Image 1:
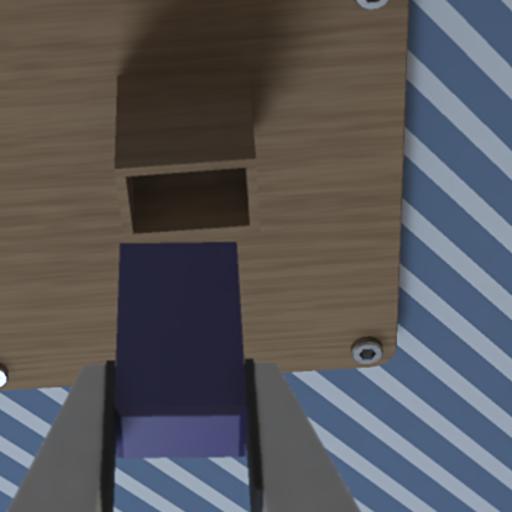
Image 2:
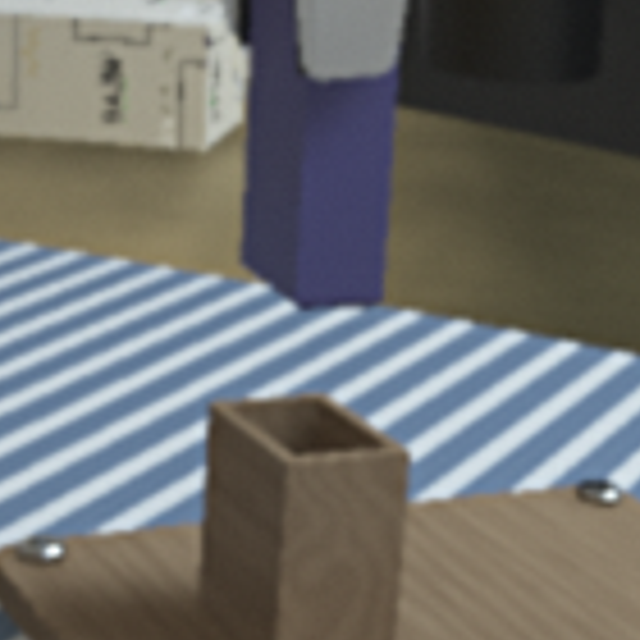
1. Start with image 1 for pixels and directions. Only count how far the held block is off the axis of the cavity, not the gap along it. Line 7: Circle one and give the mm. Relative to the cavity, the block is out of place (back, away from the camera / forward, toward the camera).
Forward, toward the camera, 1.3 mm
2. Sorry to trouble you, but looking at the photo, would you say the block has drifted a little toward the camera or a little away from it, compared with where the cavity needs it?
toward
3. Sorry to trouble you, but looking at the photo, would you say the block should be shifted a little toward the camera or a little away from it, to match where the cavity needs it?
away
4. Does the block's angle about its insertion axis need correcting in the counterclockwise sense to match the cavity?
Yes.
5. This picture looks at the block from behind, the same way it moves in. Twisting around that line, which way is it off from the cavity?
Clockwise.
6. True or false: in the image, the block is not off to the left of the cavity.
False
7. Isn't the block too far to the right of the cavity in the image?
No
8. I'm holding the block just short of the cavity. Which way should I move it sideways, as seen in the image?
Right.
